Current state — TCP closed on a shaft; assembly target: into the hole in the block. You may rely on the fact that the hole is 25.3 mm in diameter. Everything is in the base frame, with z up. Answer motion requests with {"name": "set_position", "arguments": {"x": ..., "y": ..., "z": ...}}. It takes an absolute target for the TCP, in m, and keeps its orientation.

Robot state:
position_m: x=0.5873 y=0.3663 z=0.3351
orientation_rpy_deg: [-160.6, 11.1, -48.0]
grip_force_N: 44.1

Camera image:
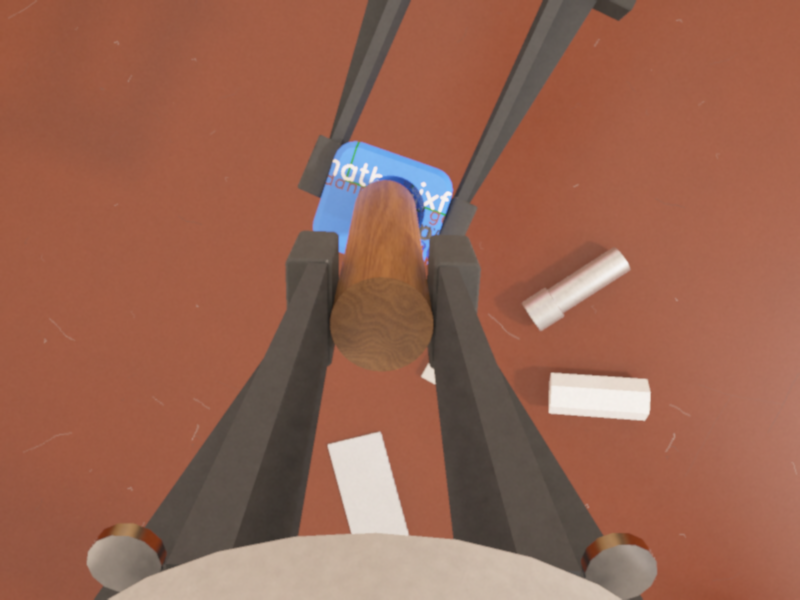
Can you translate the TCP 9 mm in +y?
{"name": "set_position", "arguments": {"x": 0.5873, "y": 0.3753, "z": 0.3351}}
